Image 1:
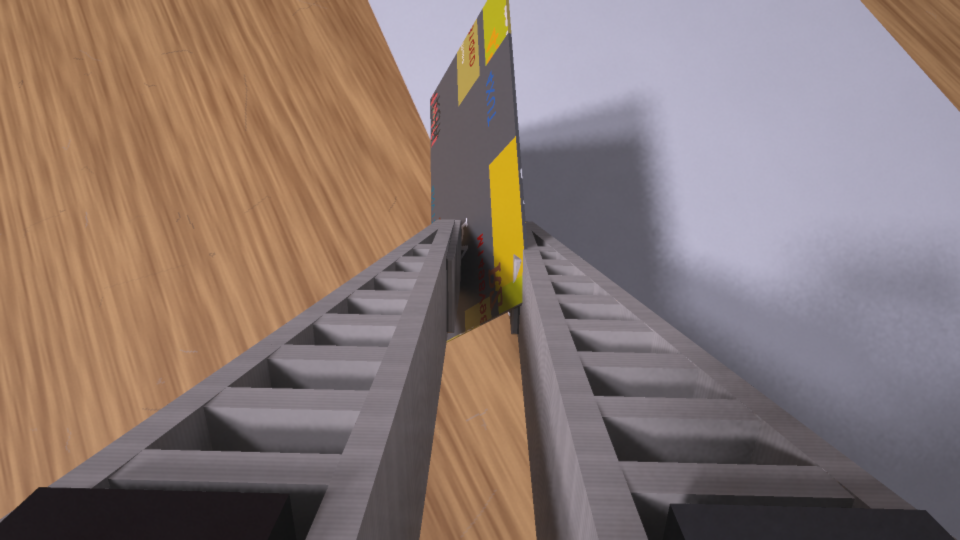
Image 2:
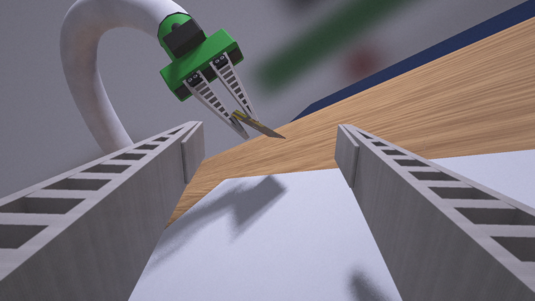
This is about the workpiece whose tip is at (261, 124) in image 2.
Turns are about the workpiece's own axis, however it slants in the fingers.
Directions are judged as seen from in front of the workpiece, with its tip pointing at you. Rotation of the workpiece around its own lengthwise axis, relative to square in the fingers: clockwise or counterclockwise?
counterclockwise
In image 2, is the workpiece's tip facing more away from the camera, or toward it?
toward
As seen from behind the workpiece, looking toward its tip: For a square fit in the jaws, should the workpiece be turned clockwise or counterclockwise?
counterclockwise
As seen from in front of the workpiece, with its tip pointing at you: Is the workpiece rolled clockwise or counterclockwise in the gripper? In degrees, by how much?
counterclockwise, 25 degrees
